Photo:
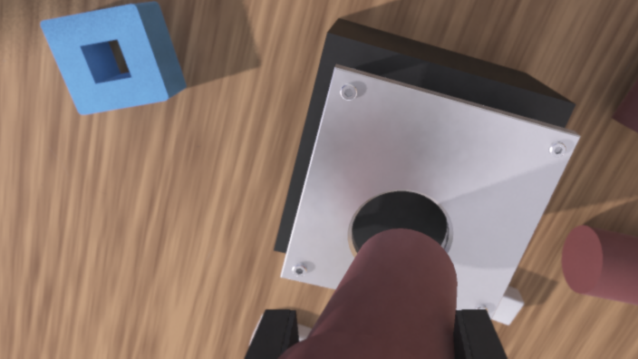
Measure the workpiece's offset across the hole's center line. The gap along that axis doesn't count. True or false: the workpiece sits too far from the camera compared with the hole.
True
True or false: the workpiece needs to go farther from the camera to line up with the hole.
False
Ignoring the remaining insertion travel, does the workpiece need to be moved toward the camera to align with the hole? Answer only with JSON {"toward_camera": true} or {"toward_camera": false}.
{"toward_camera": true}
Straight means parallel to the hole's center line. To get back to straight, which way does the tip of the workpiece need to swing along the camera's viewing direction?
Toward the camera
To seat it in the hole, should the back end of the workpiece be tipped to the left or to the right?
right
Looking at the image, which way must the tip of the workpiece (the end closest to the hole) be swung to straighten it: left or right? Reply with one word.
left
